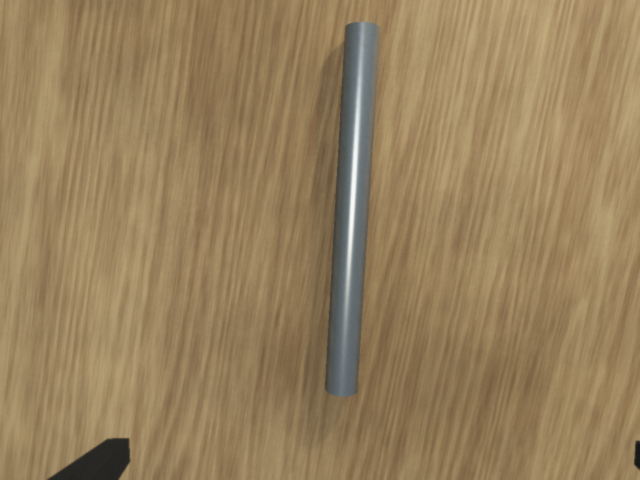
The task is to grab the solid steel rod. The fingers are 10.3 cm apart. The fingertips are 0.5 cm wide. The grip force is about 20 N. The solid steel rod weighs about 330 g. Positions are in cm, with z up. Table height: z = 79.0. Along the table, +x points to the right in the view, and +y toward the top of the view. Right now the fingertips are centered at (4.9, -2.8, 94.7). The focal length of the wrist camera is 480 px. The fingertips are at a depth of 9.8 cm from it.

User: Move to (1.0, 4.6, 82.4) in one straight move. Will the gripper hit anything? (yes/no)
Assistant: no

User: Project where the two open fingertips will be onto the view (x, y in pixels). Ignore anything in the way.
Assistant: (149, 144) and (380, 142)

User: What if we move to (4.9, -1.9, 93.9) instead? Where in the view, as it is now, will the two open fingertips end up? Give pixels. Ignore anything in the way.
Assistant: (144, 393) and (611, 394)

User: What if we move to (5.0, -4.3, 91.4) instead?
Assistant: (185, 437) and (557, 439)

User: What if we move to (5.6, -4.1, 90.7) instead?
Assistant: (213, 419) and (568, 421)

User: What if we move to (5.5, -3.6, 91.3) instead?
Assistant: (202, 410) and (574, 412)
